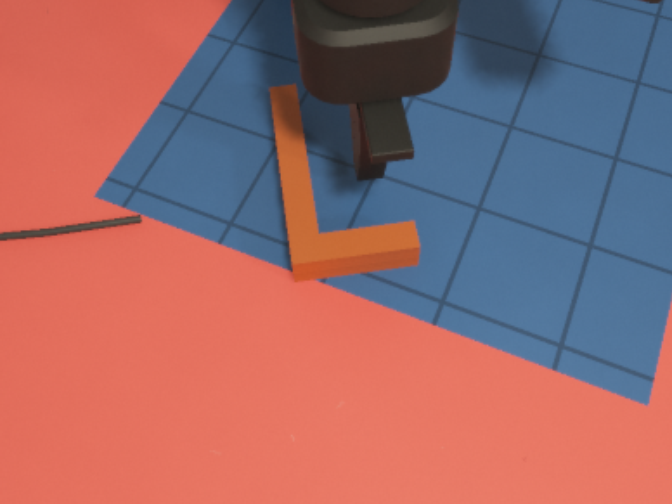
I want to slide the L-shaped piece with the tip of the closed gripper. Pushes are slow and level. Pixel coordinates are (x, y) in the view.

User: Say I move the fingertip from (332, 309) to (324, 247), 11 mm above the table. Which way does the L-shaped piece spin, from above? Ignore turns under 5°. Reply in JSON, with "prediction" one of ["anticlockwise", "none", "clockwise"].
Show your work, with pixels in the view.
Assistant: In the view, it goes mostly up.
The center of mass is at (316, 197).
The push's line passes through the center of mass.
Pushing up, through the center of mass, slides it with almost no turn.
Answer: {"prediction": "none"}
